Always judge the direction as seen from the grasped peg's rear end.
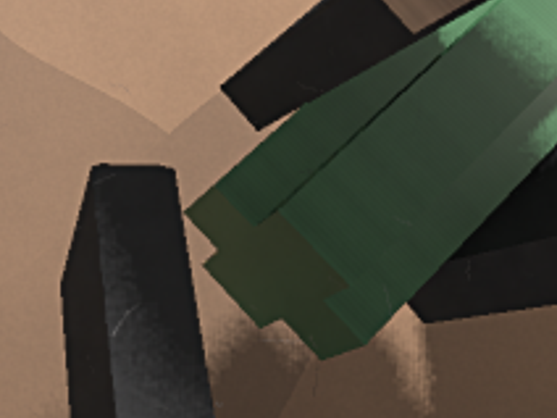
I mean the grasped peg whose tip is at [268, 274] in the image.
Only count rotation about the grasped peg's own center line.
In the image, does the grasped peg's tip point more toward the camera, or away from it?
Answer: toward
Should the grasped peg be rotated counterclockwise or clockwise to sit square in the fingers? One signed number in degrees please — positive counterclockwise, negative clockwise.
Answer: 6.7
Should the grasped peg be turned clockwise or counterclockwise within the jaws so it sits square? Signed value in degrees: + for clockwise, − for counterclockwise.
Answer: -6.7
